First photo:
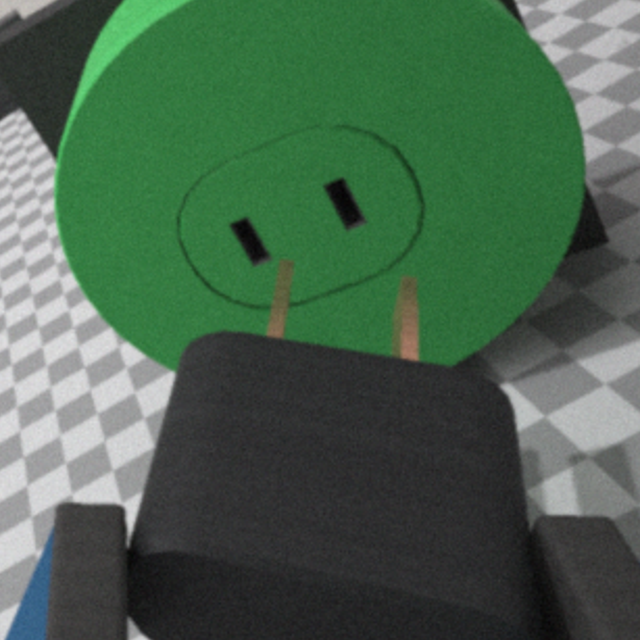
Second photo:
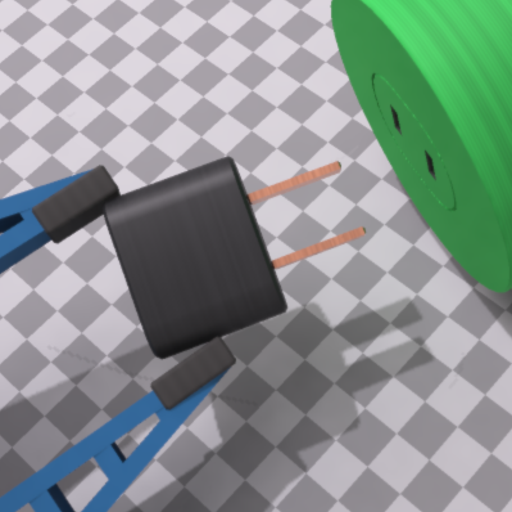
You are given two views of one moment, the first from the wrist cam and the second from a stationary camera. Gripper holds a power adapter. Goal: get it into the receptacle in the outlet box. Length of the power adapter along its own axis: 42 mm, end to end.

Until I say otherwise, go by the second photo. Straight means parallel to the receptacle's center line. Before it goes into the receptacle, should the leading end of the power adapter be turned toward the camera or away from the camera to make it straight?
away

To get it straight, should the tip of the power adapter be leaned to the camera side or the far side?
Lean it 5.5° to the far side.

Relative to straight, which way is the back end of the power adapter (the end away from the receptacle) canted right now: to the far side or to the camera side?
Far side

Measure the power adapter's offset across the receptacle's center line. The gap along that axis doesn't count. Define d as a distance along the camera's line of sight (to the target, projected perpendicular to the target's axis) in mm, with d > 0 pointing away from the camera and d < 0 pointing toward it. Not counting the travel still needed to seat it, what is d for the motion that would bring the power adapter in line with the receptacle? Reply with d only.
2

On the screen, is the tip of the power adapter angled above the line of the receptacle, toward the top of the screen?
No

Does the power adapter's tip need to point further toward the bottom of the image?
No

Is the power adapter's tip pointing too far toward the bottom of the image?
Yes

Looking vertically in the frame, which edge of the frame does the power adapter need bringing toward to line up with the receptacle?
The top edge
